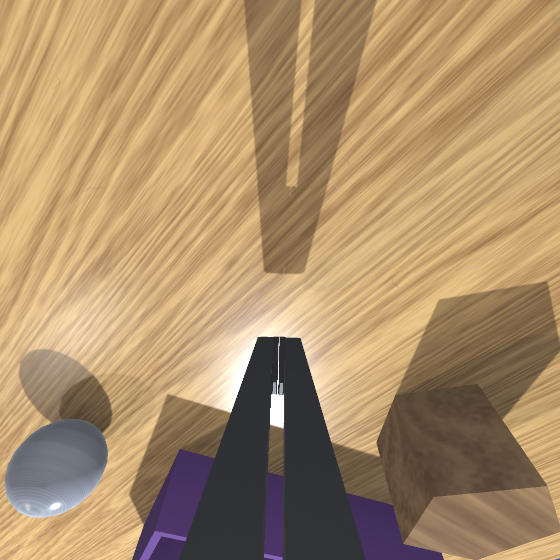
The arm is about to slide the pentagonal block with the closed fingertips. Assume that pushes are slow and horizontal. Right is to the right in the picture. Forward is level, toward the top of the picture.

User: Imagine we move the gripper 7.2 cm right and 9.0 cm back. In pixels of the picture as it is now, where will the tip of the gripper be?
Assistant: [422, 481]

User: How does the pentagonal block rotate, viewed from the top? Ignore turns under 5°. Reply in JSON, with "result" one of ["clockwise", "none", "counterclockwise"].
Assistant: {"result": "counterclockwise"}
